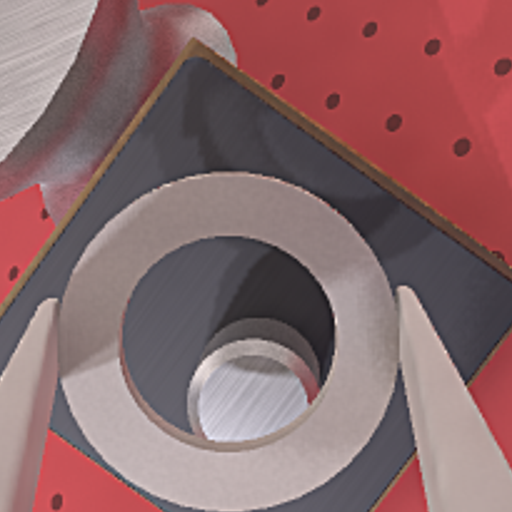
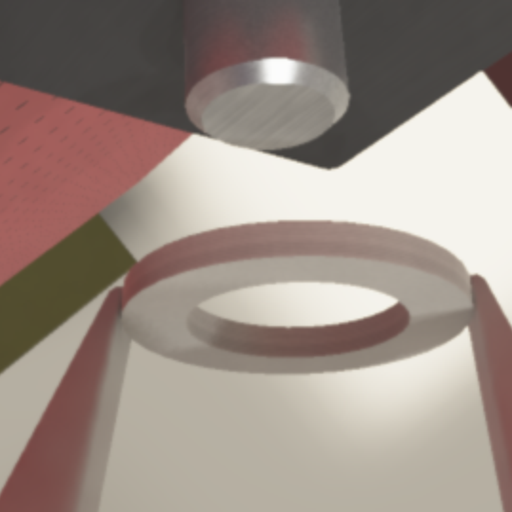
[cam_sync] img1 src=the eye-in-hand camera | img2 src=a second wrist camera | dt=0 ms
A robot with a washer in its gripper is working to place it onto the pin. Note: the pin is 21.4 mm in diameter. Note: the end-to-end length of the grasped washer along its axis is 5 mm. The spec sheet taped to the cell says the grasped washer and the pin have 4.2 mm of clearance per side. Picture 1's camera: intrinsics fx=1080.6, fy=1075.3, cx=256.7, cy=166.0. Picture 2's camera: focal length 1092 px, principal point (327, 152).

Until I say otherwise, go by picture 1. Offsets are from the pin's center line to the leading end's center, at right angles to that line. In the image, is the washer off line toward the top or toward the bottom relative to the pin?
Toward the top
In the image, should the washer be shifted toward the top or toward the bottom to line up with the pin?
Toward the bottom
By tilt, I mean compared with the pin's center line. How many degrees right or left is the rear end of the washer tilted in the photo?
3° right.
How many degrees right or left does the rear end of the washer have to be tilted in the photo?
3° left.
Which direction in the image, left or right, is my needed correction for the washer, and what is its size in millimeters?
Right, 2.4 mm
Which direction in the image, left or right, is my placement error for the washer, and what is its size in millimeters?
Left, 2.4 mm
